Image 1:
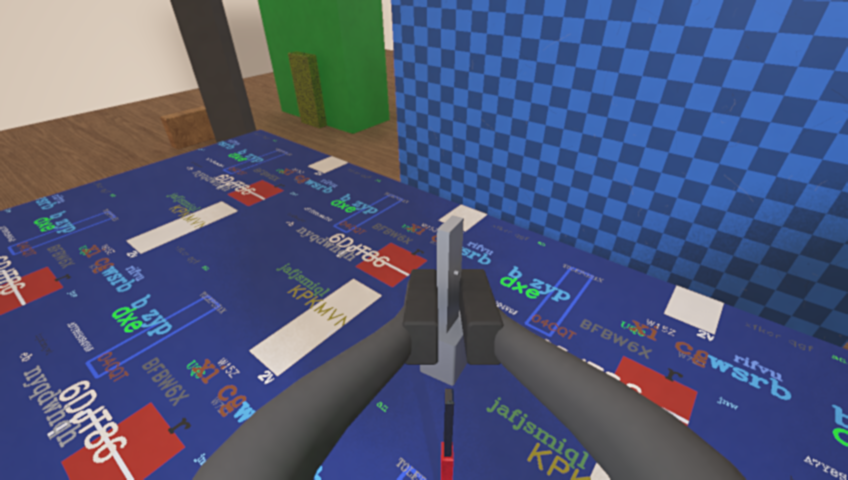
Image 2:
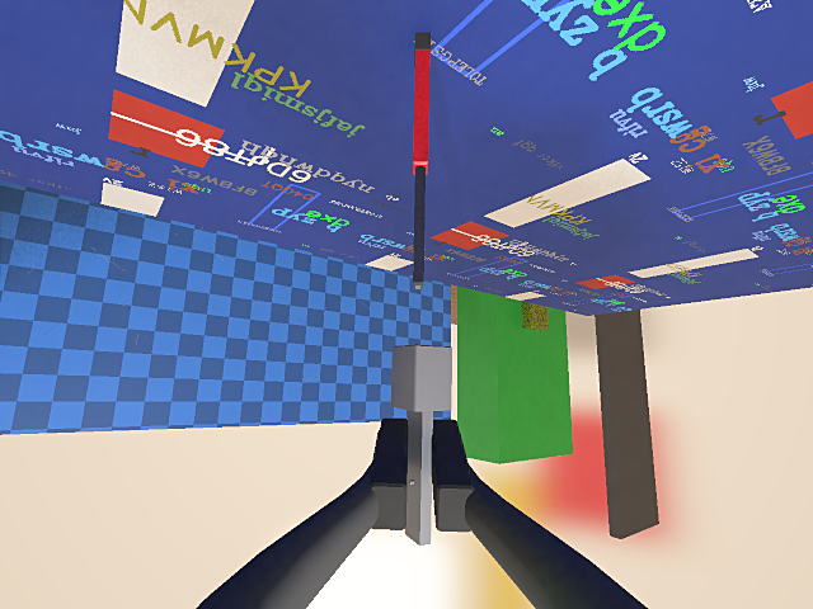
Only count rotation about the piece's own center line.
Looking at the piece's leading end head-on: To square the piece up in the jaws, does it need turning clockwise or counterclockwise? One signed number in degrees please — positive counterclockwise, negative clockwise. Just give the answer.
-28
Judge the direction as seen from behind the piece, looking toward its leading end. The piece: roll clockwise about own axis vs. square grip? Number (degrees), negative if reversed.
+28
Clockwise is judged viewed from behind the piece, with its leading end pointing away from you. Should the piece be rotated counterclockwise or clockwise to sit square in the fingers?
Counterclockwise
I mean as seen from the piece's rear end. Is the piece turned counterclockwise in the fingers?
No
